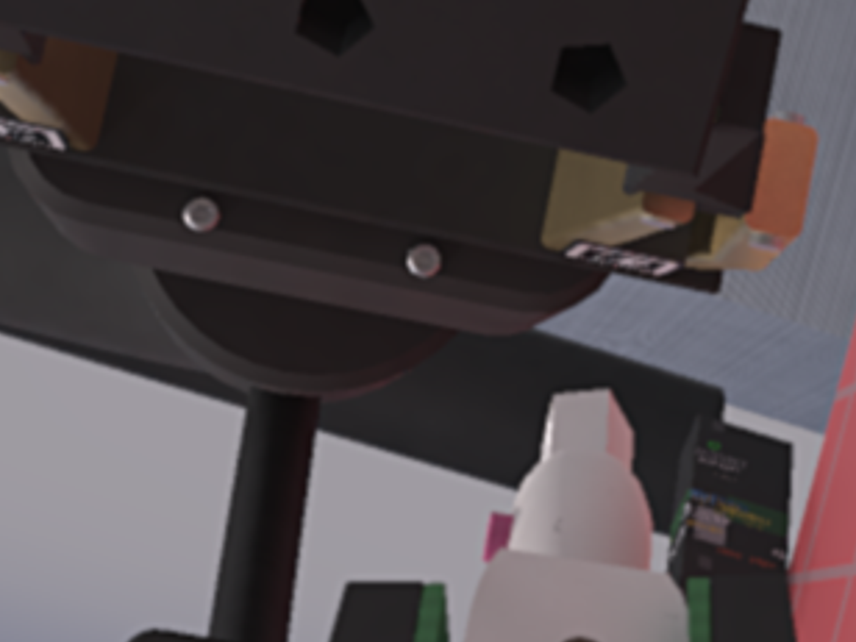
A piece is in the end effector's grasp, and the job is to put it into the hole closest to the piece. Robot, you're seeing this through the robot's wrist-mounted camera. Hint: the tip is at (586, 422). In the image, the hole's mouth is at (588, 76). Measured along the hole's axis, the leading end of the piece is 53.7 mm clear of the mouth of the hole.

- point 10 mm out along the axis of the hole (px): (590, 113)
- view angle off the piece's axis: 33.7 degrees

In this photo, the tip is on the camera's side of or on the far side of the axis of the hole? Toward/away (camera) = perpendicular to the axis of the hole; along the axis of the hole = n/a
far side
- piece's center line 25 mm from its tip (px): (573, 625)

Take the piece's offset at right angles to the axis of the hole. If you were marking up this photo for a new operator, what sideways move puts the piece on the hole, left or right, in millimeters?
Right, 1.7 mm

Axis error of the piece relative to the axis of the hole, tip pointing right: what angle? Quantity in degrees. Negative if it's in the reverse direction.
+3.3

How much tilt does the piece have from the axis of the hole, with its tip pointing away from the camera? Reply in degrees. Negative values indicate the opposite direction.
-3.0

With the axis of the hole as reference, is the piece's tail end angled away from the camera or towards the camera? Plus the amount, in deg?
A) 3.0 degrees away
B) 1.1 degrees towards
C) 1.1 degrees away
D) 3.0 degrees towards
A
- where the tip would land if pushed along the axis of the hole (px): (575, 155)
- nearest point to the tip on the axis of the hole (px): (603, 324)
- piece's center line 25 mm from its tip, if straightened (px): (594, 608)
